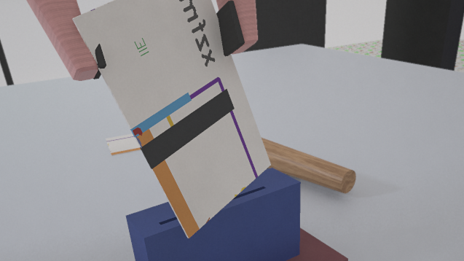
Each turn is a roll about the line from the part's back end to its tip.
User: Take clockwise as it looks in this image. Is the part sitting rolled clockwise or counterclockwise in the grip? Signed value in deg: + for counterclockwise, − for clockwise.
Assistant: 13
